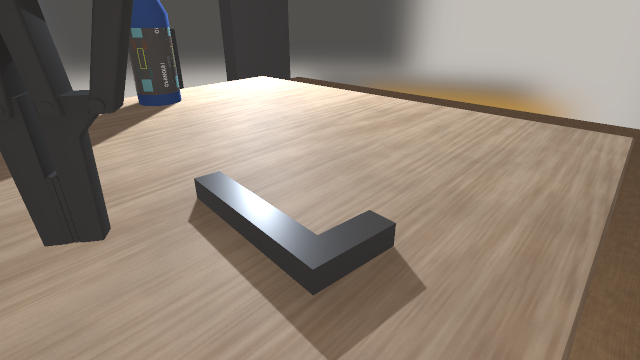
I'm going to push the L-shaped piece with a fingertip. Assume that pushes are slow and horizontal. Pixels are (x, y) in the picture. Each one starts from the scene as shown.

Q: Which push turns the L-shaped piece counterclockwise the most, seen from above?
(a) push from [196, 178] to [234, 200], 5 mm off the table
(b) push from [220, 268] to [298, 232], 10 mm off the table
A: (b)
